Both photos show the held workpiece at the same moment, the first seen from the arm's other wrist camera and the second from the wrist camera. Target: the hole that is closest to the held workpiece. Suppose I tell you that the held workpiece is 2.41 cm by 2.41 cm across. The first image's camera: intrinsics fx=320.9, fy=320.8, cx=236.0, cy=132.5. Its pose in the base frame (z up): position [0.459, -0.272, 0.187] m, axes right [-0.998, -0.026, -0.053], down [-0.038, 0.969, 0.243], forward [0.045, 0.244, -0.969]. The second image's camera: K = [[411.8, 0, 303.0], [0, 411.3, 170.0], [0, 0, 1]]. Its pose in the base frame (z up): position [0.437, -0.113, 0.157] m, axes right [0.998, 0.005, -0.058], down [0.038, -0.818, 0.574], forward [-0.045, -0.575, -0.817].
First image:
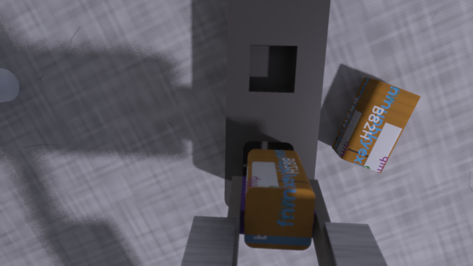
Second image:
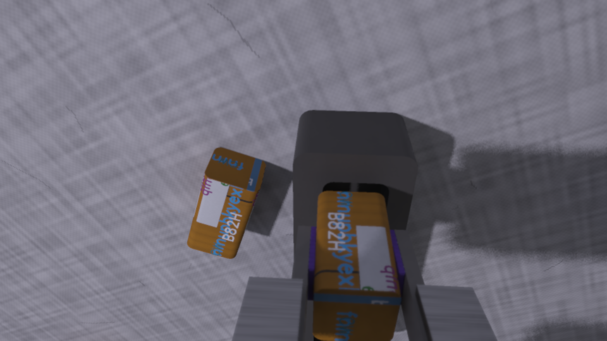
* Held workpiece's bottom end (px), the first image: (272, 173)
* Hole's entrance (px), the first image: (267, 165)
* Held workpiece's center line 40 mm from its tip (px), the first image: (278, 214)
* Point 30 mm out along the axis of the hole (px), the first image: (270, 190)
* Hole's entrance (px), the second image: (354, 208)
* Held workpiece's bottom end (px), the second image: (349, 217)
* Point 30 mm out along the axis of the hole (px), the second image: (357, 267)
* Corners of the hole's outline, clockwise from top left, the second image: (322, 181), (390, 184), (382, 233), (320, 230)
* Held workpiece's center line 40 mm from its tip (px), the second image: (354, 306)
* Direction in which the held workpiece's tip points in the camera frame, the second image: [0.06, -0.57, 0.82]
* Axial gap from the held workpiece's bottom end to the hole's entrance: 6.7 mm
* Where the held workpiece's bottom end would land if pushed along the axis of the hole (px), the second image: (349, 205)
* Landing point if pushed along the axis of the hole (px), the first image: (271, 168)

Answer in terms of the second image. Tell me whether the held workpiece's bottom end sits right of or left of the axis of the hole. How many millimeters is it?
Left, 1.9 mm

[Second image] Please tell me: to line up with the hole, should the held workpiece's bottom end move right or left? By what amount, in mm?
Right, 1.9 mm

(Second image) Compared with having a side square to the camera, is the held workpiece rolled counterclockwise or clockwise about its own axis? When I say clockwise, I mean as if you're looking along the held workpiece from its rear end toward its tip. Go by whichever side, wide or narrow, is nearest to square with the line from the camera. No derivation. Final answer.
Clockwise

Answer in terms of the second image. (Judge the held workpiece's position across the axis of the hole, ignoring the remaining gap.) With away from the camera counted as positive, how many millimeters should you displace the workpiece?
1.6 mm

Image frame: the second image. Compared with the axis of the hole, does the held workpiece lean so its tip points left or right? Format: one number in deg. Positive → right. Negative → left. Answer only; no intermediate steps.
0
